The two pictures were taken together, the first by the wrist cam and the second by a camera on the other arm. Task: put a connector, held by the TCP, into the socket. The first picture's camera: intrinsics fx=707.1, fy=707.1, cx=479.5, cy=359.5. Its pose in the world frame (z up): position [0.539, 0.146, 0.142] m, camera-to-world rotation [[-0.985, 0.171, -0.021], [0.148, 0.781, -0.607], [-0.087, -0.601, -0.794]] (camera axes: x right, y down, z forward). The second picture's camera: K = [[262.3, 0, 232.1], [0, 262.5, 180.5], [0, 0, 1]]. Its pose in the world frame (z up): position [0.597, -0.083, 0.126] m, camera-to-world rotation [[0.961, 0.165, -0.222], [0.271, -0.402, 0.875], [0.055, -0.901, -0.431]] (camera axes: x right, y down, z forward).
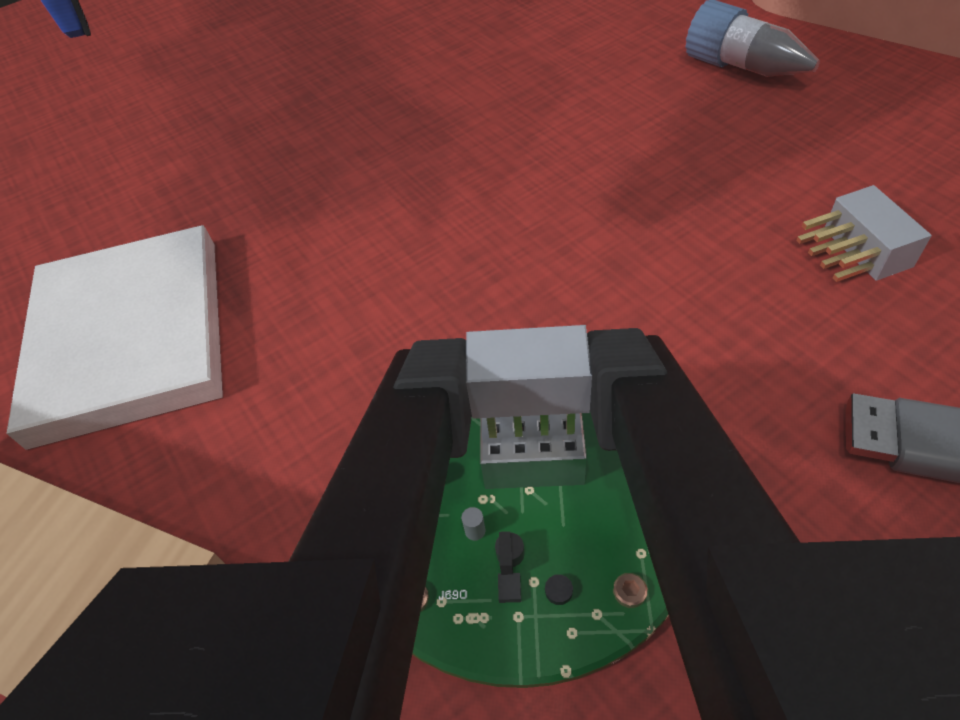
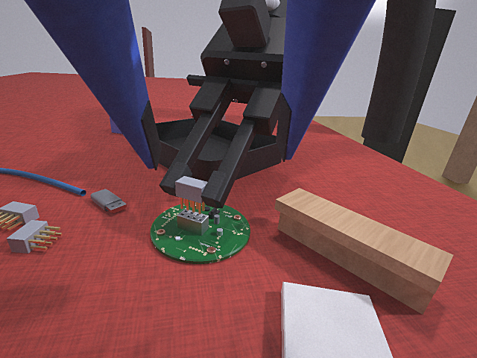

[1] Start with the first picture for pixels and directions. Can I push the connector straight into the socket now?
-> Yes. It's lined up and straight, so slide it straight in.
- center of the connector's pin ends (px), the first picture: (531, 421)
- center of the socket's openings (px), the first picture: (531, 436)
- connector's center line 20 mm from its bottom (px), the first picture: (527, 361)
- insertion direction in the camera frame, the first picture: [0.09, 0.60, 0.79]
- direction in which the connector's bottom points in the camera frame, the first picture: [0.09, 0.60, 0.79]
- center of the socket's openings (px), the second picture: (192, 215)
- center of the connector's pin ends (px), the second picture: (192, 209)
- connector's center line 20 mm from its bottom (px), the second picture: (192, 185)
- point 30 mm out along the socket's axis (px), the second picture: (192, 179)
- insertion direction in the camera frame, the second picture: [-0.06, 0.90, 0.43]
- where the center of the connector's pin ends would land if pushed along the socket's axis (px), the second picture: (192, 215)
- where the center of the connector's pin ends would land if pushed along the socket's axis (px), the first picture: (531, 435)
